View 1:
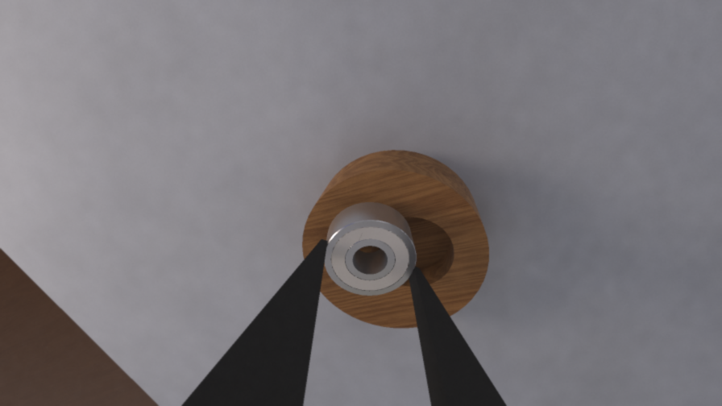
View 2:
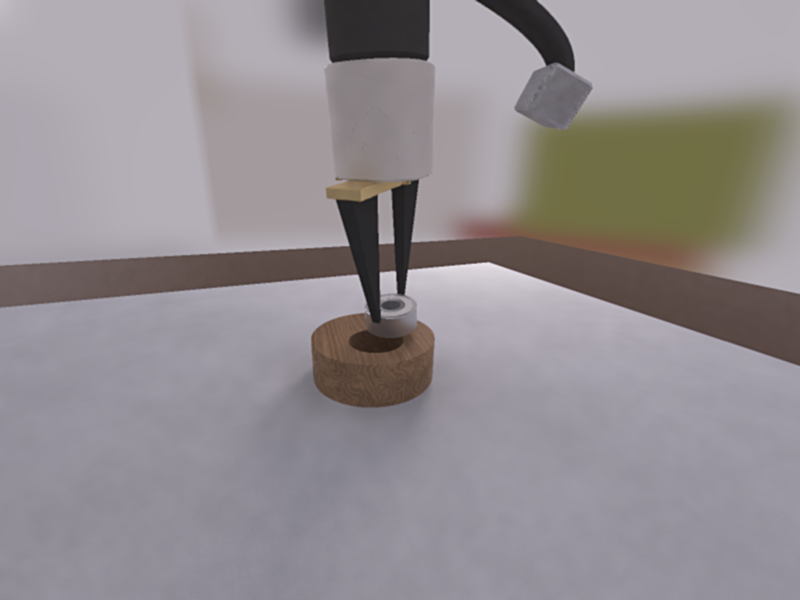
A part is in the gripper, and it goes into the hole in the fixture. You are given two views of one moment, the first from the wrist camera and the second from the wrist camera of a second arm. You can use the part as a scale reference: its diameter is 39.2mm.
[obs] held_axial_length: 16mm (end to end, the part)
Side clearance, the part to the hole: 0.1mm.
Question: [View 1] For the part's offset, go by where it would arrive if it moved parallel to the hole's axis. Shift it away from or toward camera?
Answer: Away
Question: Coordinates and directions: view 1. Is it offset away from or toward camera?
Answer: Toward
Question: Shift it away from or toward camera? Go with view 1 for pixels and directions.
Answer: Away
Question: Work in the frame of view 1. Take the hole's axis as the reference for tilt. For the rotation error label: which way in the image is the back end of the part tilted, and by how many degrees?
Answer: Right, 9°
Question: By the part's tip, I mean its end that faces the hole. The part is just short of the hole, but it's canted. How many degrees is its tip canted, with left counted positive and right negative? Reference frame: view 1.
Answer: +9°
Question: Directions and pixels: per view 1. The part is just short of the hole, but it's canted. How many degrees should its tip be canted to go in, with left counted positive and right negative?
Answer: -9°
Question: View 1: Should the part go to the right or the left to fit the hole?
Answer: It should go to the right.
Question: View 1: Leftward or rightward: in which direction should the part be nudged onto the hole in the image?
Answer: Rightward
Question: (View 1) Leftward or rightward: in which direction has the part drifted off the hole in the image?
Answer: Leftward
